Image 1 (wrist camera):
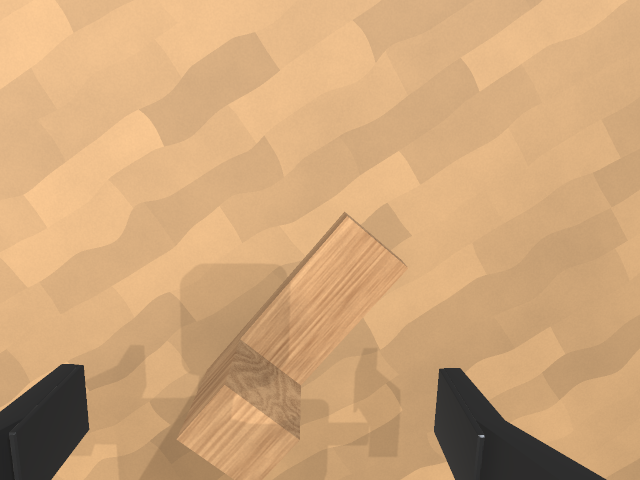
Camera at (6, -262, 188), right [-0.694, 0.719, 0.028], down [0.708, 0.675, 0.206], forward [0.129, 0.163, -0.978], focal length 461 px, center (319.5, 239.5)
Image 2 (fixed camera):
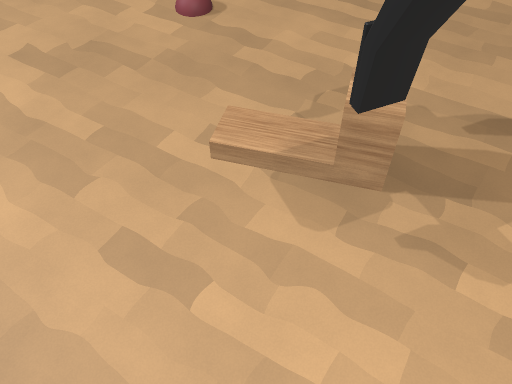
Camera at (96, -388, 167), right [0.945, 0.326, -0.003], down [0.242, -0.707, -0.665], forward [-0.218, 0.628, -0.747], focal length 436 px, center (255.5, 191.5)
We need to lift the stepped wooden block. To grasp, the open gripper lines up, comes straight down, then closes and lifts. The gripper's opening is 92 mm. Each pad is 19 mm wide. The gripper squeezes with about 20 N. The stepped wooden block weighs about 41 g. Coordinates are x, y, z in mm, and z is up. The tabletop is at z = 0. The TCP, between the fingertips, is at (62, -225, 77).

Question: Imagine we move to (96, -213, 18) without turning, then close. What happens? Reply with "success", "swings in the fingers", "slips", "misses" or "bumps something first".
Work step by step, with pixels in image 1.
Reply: Open fingertips: (126, 391) and (355, 393)
Their height above the table: 18 mm
Way in: clear.
The fingers overlap it by 30 mm from their tips.
Width at the pads: 41 mm
Once gripped, the pads press on it head-on.
Weight: about 41 g
Center of mass: (277, 359), 18 mm horizontally from the middle of where it's gripped
The pads can hold that.
Answer: success

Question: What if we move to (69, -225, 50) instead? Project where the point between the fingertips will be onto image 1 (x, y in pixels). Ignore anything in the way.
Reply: (256, 366)

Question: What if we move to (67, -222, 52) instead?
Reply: (267, 370)
